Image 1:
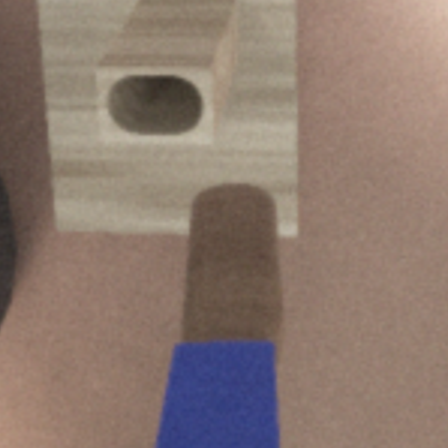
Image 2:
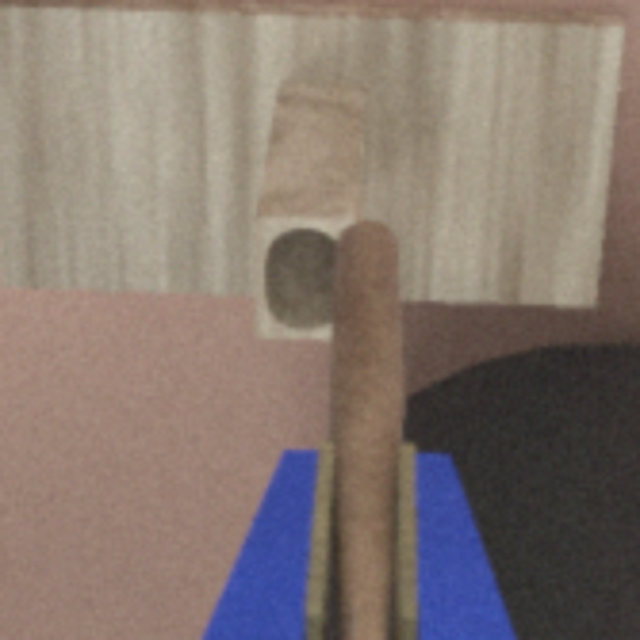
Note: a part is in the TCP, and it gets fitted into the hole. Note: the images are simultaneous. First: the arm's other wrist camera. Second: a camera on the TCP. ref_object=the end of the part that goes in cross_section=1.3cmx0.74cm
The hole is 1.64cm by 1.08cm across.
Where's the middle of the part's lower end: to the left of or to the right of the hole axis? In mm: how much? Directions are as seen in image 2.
right, 8 mm
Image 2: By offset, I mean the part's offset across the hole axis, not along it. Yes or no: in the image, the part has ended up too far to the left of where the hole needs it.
No
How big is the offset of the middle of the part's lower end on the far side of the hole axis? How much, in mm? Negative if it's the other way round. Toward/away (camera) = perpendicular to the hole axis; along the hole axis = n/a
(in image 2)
-15
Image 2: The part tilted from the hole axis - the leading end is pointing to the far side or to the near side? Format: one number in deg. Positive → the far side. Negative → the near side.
6.0
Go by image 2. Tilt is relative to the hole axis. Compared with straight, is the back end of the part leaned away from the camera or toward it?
Toward the camera
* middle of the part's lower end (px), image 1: [233, 196]
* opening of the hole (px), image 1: [155, 105]
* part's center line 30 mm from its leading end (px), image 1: [233, 305]
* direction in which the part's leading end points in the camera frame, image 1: [-0.01, -0.32, 0.95]
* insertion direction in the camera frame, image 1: [0.10, -0.30, 0.95]
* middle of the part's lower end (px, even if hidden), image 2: [366, 254]
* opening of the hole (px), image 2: [305, 279]
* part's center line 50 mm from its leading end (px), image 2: [365, 502]
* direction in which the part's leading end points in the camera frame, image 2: [-0.01, -0.29, 0.96]
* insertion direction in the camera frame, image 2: [0.01, -0.38, 0.92]
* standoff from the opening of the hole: 16 mm
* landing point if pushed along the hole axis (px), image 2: [369, 187]
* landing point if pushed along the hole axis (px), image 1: [244, 152]
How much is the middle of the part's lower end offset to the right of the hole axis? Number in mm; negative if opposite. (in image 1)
17
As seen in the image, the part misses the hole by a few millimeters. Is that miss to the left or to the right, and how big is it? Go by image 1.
To the right, 17 mm
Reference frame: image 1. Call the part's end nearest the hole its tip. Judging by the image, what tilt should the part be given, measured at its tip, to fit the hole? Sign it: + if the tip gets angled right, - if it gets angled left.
5.9°
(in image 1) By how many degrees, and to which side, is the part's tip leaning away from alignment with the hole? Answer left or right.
5.9 degrees, left
